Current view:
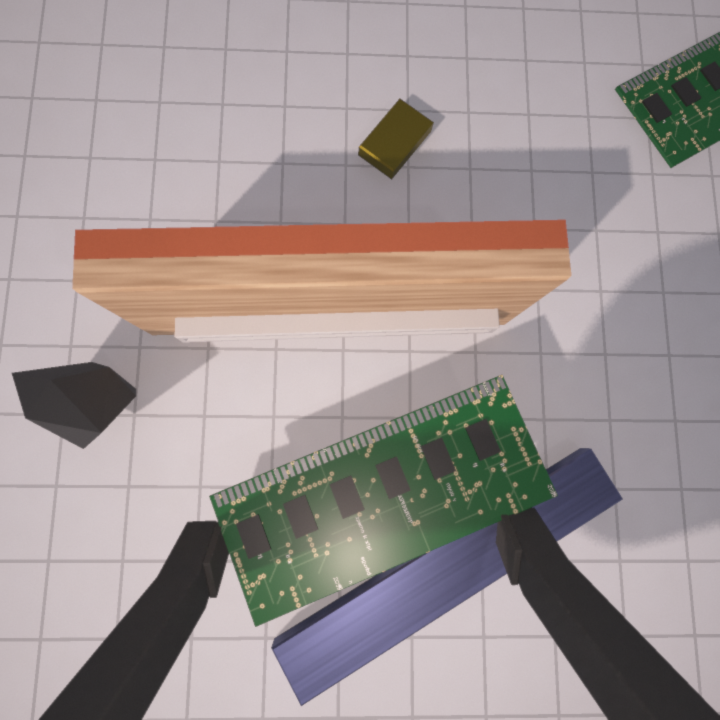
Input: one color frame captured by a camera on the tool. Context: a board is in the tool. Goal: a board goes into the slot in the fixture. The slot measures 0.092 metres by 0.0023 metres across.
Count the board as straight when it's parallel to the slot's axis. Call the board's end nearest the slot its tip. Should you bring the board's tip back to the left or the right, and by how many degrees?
The right, 20°
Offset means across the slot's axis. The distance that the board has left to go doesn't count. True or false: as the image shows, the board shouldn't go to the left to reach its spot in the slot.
False
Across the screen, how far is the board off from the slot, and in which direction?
4.6 mm to the right
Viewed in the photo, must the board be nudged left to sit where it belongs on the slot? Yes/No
Yes
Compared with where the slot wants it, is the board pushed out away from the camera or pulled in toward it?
Pulled in
